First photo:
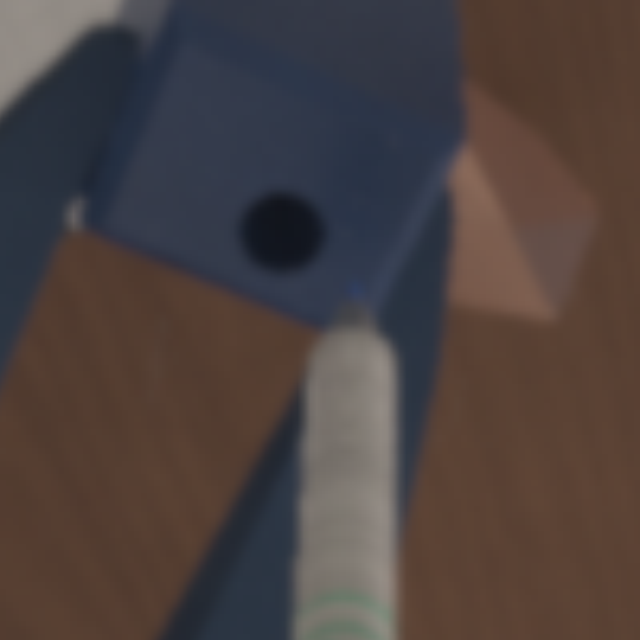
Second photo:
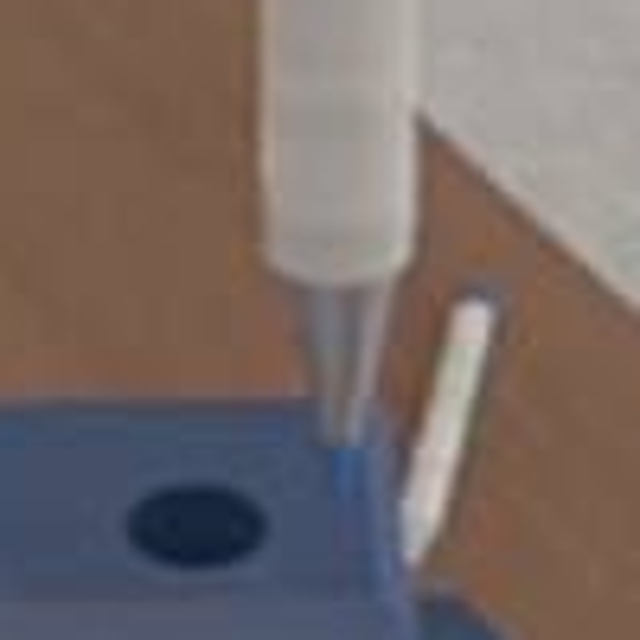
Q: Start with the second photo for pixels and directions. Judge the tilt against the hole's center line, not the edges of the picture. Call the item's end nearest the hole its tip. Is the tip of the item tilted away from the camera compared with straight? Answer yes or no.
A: no
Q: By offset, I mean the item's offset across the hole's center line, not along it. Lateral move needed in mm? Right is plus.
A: -8.6 mm
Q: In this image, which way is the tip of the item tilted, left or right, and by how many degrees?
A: Right, 2 degrees
